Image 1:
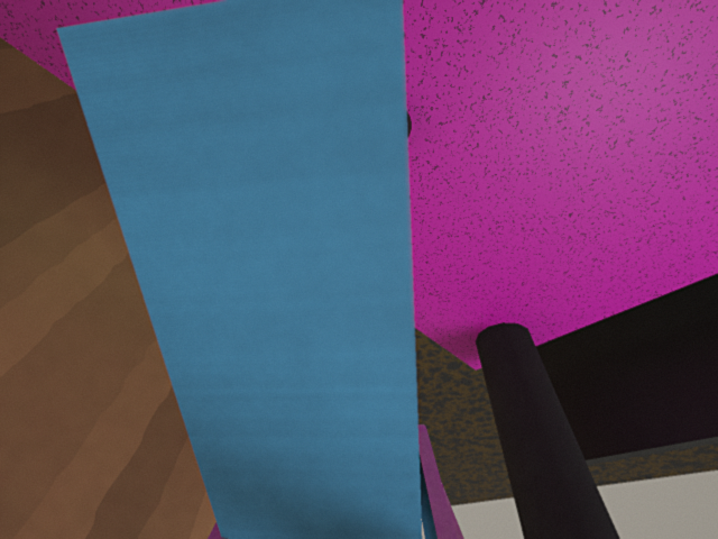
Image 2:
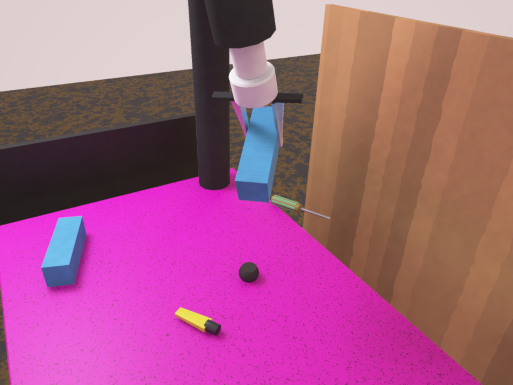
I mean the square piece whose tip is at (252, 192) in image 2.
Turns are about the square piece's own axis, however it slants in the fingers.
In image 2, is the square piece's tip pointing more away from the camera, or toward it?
Toward
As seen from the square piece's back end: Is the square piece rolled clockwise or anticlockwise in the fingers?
Anticlockwise
